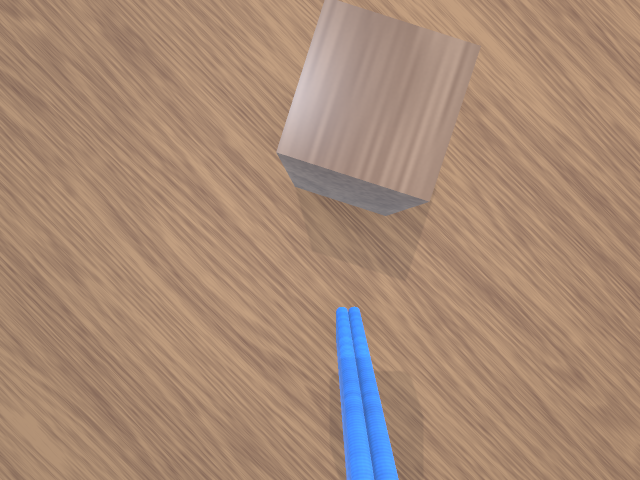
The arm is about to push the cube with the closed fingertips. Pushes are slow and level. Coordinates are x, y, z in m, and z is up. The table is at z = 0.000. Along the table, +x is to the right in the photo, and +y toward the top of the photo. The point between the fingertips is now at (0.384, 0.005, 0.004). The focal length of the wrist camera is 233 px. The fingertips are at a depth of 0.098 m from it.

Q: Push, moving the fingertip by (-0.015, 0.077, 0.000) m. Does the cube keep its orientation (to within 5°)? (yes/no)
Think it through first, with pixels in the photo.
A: The push goes from (347, 322) to (310, 137).
In the photo, it goes mostly up.
The center of mass is at (363, 134). Projected to the push's height, it's at (356, 152).
The push's line passes left of the center of mass.
Pushing up, left of the center of mass, turns it clockwise.
Answer: no

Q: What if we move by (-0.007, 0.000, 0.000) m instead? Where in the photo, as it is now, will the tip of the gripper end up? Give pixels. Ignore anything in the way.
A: (330, 322)
